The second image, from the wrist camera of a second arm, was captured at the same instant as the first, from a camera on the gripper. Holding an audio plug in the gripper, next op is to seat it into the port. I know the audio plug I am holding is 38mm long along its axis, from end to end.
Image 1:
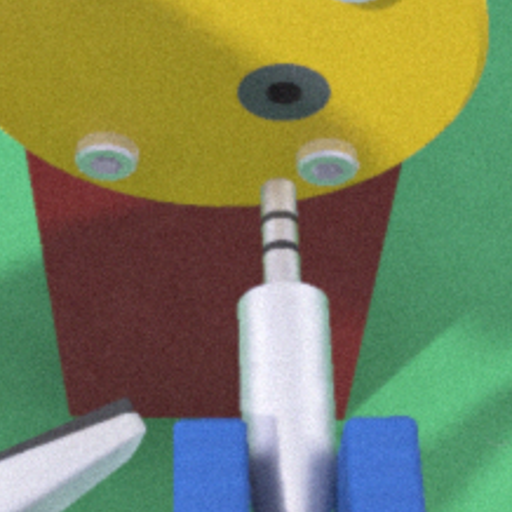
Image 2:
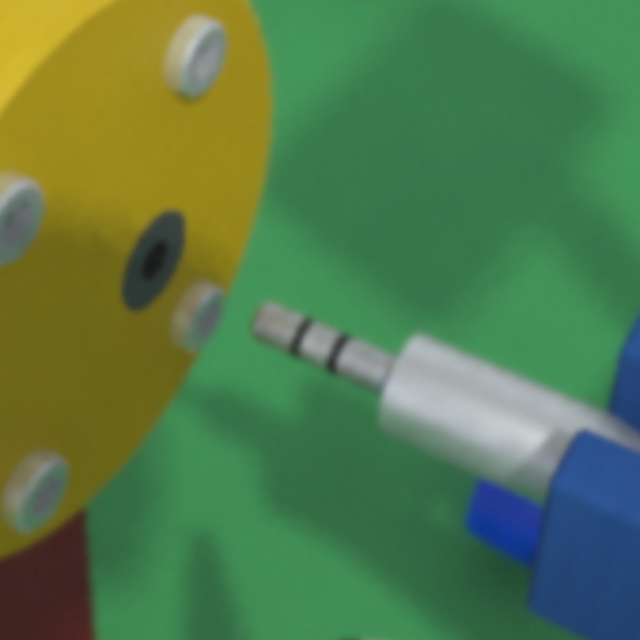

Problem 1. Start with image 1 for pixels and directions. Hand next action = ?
Shift the audio plug 0.0007 m right. Then guide it straight in.
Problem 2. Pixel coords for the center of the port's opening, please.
(283, 92)
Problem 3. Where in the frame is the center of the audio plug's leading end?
(277, 184)
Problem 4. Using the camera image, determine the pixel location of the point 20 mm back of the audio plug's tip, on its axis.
(285, 360)
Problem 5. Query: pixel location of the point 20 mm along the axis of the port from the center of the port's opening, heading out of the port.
(285, 254)
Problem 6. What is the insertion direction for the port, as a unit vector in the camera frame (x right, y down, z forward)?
[-0.01, -0.85, 0.52]
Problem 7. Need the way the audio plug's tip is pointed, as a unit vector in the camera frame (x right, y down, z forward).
[-0.04, -0.85, 0.53]
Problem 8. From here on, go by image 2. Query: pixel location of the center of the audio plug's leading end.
(258, 318)
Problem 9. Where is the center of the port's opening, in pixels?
(154, 260)
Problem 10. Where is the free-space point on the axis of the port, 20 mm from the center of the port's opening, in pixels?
(345, 351)
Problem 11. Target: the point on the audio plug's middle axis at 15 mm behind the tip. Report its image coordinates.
(413, 387)
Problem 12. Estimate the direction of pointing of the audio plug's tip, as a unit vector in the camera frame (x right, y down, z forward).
[-0.86, -0.30, 0.41]
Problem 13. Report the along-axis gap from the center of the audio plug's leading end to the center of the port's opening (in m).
0.0116
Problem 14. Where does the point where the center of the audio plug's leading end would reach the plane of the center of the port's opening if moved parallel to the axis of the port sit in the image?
(150, 266)
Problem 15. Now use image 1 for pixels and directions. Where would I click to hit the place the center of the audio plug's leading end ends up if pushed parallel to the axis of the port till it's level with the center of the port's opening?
(277, 93)
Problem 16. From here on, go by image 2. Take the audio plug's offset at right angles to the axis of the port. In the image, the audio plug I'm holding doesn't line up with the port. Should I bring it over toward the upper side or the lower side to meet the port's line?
upper
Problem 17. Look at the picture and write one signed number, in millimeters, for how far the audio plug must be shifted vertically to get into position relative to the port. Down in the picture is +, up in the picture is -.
-0.7 mm
